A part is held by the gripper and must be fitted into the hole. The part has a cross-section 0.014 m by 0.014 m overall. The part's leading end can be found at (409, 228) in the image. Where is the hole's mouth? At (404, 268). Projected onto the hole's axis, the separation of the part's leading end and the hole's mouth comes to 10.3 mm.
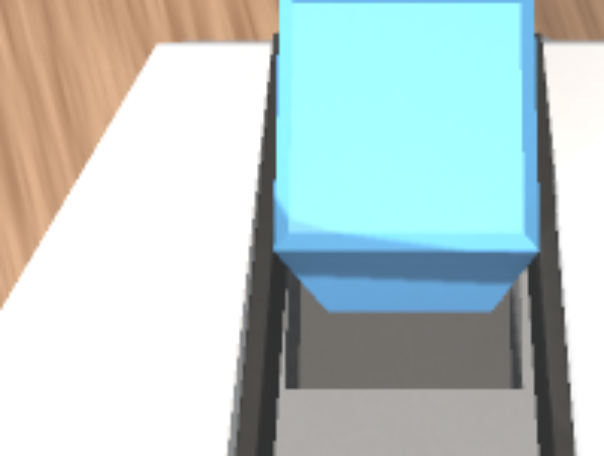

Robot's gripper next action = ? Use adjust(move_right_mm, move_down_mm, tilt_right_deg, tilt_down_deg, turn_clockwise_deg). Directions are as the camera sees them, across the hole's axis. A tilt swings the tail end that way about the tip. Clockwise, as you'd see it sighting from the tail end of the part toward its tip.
adjust(-0.5, 2.6, 0, 0, 0)
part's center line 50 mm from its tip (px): (407, 141)
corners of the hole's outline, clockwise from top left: (289, 151), (518, 151), (522, 389), (284, 389)
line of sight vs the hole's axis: 4 deg
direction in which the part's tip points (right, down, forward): [0.00, 0.29, 0.96]
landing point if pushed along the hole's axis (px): (409, 239)
